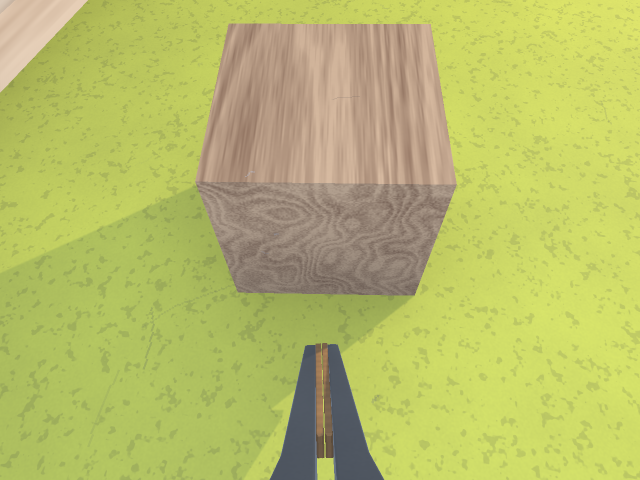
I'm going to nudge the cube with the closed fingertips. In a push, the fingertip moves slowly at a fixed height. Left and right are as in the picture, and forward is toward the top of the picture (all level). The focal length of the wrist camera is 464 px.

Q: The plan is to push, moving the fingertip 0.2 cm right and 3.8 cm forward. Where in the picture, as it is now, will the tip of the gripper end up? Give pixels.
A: (326, 227)

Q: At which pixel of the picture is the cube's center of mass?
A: (327, 168)

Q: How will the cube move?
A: It slides along with almost no turn.
